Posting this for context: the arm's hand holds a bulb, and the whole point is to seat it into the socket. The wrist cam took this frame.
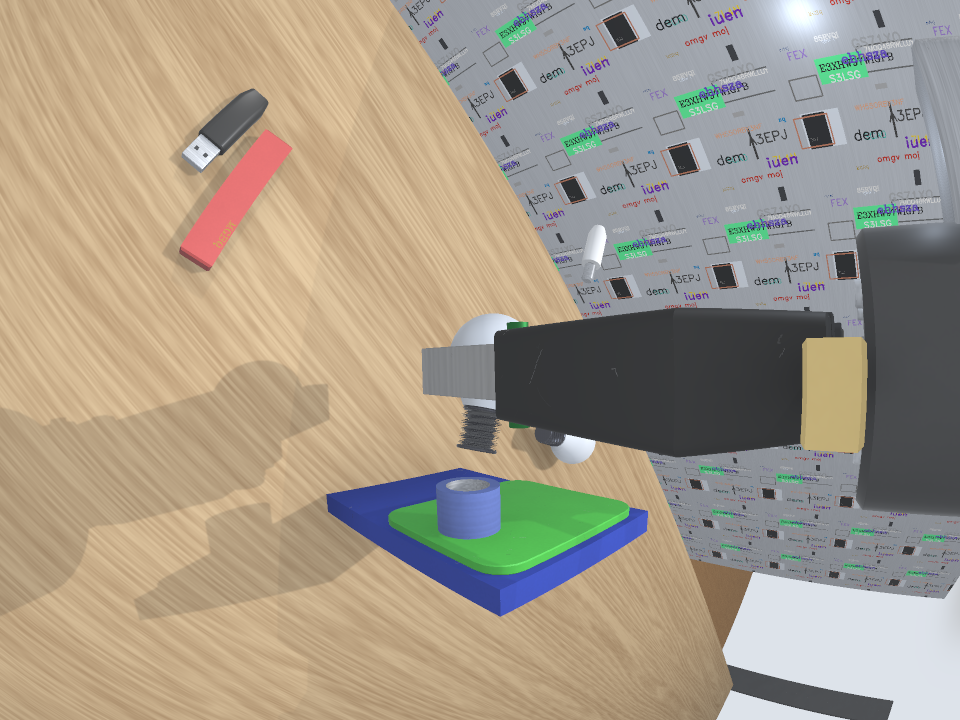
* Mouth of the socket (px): (467, 484)
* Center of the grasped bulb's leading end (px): (476, 450)
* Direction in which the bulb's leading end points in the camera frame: [-0.18, 0.97, -0.16]

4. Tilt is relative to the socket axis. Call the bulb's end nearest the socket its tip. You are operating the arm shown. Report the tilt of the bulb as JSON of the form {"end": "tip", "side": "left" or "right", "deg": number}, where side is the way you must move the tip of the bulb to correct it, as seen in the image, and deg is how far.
{"end": "tip", "side": "right", "deg": 12}

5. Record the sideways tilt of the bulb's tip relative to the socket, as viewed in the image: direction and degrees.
Left, 12°

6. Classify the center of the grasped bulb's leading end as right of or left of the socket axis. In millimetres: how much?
Right, 3 mm

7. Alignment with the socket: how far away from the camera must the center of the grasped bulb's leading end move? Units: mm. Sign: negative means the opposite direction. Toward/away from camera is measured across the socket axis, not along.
-2

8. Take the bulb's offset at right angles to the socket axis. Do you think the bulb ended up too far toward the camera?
No

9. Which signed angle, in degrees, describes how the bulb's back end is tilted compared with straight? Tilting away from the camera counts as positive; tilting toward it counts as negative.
+10°
